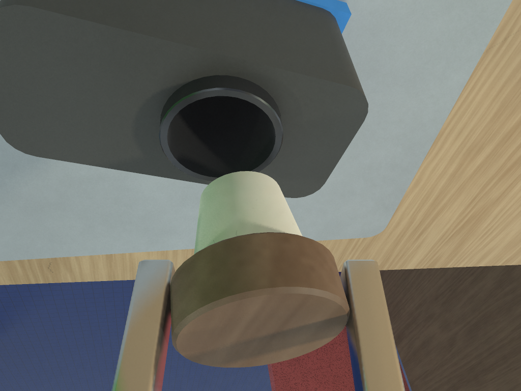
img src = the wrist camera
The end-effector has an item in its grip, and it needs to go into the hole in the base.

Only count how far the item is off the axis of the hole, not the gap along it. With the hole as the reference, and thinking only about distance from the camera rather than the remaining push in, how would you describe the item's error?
Further from the camera than the target
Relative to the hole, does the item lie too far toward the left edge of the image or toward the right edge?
It lies too far toward the right edge.
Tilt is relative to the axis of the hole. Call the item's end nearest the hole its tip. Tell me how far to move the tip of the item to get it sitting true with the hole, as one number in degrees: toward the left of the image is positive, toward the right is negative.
-4°
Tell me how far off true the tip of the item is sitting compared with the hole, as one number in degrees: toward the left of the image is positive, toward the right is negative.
4°
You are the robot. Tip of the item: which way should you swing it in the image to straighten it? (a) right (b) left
a
